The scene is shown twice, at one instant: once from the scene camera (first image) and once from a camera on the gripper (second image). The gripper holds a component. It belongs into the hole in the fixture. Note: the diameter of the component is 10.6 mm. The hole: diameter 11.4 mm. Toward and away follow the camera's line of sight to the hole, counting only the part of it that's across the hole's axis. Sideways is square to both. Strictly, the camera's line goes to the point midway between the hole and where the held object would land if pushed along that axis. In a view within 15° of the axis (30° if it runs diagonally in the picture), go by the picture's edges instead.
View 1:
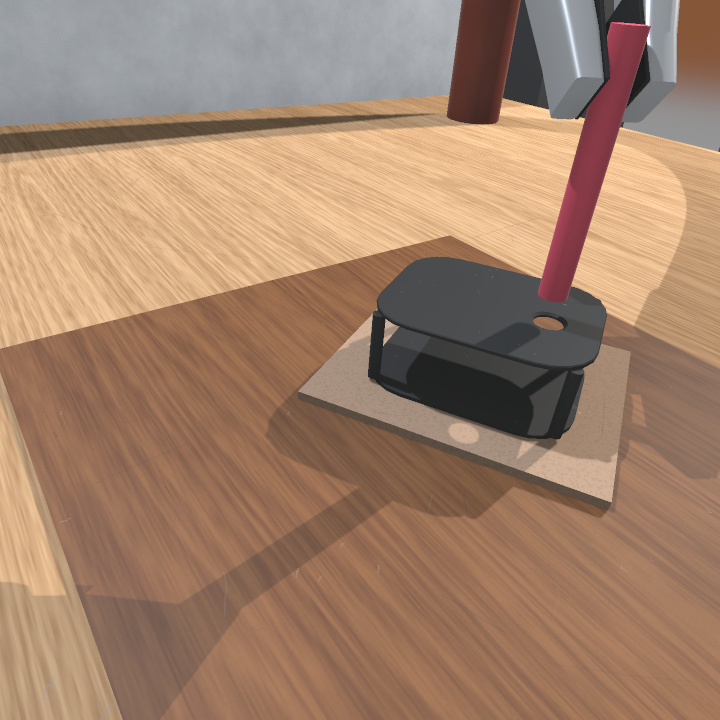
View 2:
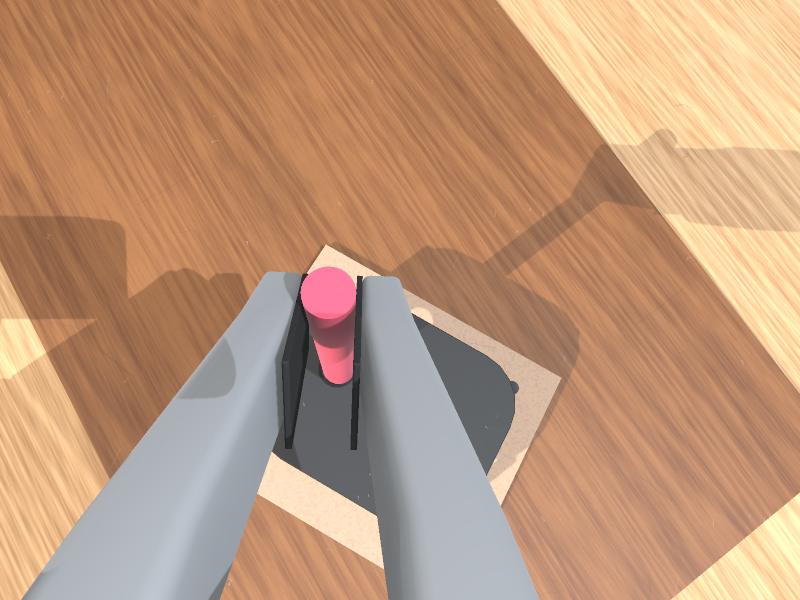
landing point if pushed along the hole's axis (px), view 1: [545, 318]
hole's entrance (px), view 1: [549, 320]
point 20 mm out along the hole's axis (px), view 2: [335, 358]
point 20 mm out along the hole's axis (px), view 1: [563, 272]
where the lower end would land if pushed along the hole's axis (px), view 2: [339, 372]
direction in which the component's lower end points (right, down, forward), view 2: [-0.10, 0.28, 0.96]
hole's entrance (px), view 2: [337, 368]
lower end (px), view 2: [338, 368]
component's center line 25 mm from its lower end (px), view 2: [336, 353]
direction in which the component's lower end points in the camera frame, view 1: [-0.06, 0.82, 0.58]
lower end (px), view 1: [552, 295]

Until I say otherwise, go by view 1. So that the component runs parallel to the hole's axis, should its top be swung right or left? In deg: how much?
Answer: 0°

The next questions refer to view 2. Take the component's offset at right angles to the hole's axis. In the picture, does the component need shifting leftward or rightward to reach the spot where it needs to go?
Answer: It needs shifting leftward.

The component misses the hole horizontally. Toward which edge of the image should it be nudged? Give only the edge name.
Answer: left

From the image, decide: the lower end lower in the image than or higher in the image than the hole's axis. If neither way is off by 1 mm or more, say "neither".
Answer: lower

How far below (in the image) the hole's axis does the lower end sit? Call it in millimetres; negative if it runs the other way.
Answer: 1.6
